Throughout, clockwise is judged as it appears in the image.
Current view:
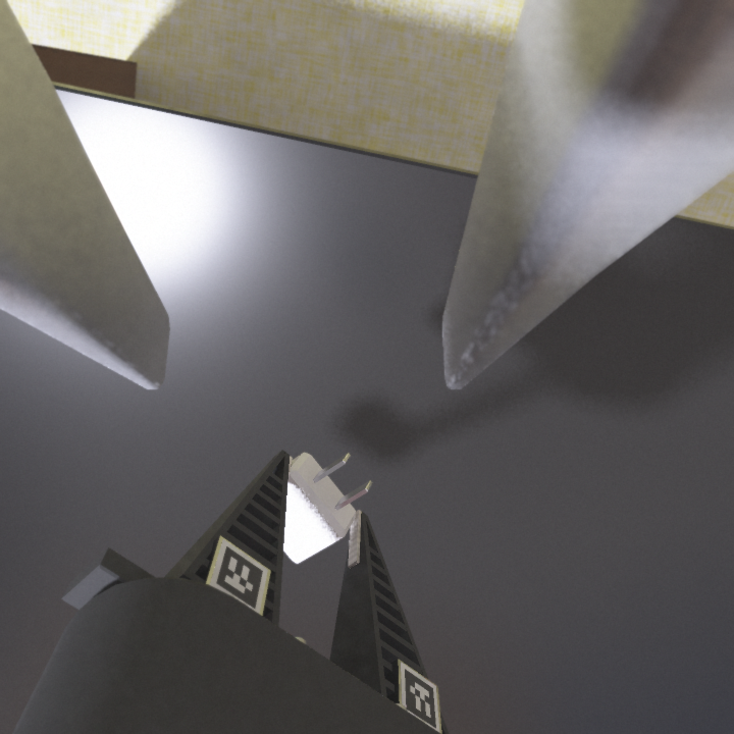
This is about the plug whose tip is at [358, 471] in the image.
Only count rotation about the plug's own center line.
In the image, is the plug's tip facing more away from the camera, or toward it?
Toward
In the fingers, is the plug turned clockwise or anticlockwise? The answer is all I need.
Clockwise
